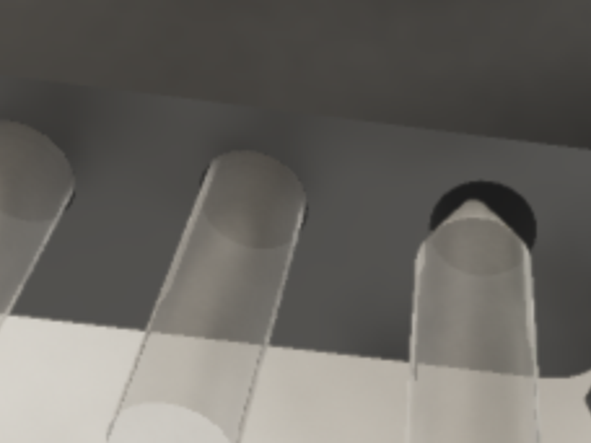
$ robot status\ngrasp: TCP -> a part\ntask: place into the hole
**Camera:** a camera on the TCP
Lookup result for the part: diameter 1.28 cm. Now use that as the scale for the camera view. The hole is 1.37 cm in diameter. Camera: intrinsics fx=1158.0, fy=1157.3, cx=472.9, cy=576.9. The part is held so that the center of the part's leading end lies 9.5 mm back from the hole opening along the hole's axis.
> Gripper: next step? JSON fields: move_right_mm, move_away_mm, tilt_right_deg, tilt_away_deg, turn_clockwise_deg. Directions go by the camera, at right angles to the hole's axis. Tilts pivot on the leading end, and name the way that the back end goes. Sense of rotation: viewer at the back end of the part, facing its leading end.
{"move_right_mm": 1.3, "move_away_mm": 8.1, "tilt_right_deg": -3, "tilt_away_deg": 0, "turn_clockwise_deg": 0}
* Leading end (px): x=473, y=212
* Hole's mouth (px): x=483, y=229
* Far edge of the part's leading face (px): x=472, y=224
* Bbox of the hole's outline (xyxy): [429, 180, 536, 275]
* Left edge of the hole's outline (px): x=429, y=224
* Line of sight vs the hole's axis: 32 degrees
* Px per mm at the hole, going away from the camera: 6.9
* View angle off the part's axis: 31 degrees
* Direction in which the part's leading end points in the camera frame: [0.00, -0.75, 0.66]
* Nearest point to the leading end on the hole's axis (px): x=479, y=272
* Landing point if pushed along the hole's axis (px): x=477, y=170
